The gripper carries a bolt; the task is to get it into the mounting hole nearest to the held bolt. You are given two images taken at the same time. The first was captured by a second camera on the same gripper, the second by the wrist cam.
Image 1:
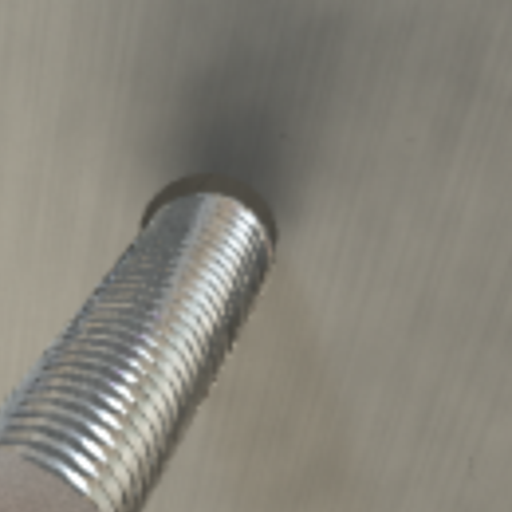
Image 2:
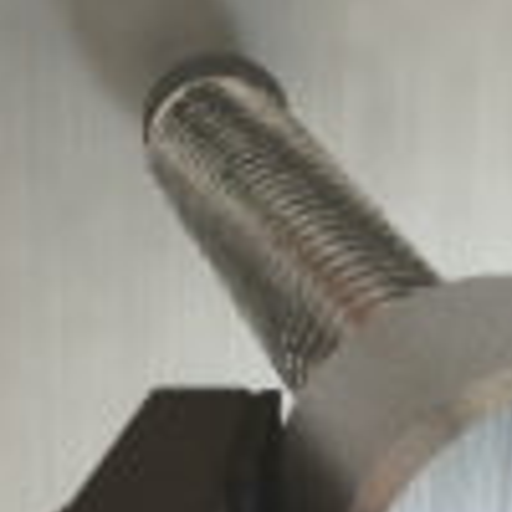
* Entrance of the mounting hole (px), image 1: (206, 237)
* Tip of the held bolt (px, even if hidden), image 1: (206, 256)
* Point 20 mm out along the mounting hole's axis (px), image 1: (190, 297)
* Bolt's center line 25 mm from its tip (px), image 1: (161, 322)
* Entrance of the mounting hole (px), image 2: (217, 125)
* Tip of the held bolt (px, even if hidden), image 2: (217, 143)
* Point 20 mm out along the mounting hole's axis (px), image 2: (233, 163)
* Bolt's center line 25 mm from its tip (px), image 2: (266, 205)
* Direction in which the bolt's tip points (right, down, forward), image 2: [-0.37, -0.31, 0.88]
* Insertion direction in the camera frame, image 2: [-0.25, -0.26, 0.93]
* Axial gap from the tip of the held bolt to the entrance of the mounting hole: 7.6 mm
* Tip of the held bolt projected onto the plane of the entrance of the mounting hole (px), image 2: (211, 129)
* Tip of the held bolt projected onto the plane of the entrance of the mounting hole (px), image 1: (212, 234)
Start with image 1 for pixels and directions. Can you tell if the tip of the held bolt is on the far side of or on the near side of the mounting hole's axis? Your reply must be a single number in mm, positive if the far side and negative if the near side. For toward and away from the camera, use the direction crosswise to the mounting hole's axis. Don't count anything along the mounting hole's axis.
-0.7
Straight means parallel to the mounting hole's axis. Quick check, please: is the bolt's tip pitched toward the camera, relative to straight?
No
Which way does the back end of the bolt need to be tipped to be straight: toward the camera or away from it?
The back end needs to be tipped away from the camera.
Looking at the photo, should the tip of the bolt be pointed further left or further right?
It should be pointed further left.
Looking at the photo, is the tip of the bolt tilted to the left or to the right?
To the right.
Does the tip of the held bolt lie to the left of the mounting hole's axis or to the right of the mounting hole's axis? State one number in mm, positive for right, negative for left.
+0.7
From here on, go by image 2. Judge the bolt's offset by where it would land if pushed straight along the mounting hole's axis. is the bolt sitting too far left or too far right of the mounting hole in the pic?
too far left
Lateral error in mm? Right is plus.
-1.0 mm
